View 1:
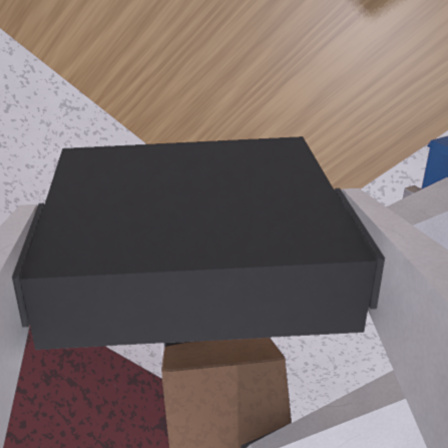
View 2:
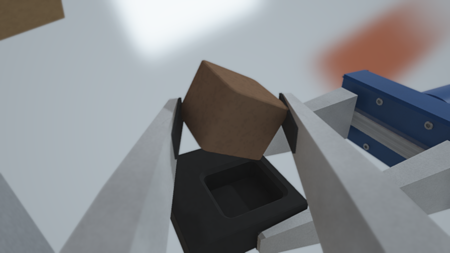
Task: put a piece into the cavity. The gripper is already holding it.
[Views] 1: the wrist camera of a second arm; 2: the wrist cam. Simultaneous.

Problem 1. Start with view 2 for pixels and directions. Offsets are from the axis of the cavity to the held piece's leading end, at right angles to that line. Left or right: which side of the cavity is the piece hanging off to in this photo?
left
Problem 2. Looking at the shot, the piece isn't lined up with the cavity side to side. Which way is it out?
Left
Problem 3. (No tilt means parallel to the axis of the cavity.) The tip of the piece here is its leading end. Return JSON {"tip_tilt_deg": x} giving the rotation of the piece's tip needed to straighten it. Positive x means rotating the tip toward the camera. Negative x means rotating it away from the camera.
{"tip_tilt_deg": -10.8}
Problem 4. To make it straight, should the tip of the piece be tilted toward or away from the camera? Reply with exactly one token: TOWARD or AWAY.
AWAY
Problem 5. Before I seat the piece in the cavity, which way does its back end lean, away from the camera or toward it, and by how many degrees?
Away from the camera, by 10.8 degrees.
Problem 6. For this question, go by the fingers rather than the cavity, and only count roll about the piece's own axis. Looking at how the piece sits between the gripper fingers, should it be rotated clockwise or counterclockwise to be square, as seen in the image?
Clockwise
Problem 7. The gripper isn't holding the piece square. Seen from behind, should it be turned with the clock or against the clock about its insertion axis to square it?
It should be turned with the clock.
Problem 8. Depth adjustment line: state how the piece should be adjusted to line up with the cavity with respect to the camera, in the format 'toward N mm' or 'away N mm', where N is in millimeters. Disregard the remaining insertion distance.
away 5.0 mm
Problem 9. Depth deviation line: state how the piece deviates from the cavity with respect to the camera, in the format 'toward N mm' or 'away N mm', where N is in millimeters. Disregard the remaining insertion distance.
toward 5.0 mm
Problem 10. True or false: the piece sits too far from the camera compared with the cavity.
False
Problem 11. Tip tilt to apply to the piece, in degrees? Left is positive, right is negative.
-28.4°
